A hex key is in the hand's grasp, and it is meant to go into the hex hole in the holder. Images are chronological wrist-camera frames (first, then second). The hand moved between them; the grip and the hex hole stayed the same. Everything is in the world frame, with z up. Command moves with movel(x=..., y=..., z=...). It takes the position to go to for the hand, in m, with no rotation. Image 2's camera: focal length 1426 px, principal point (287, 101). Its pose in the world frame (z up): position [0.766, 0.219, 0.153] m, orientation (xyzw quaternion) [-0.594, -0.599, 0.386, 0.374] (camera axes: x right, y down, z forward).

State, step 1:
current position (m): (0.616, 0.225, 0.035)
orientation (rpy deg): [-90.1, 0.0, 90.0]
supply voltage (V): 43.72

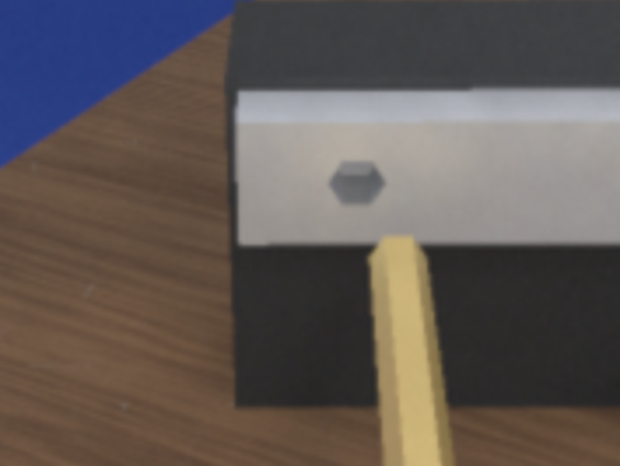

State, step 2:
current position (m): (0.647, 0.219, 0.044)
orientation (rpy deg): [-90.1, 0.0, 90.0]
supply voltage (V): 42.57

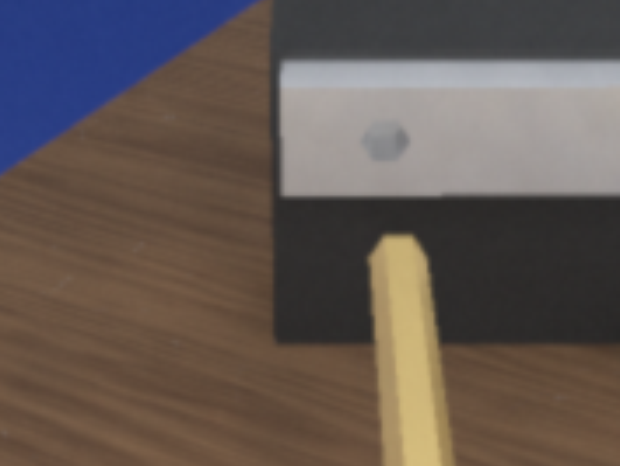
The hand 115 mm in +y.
movel(x=0.647, y=0.334, z=0.044)
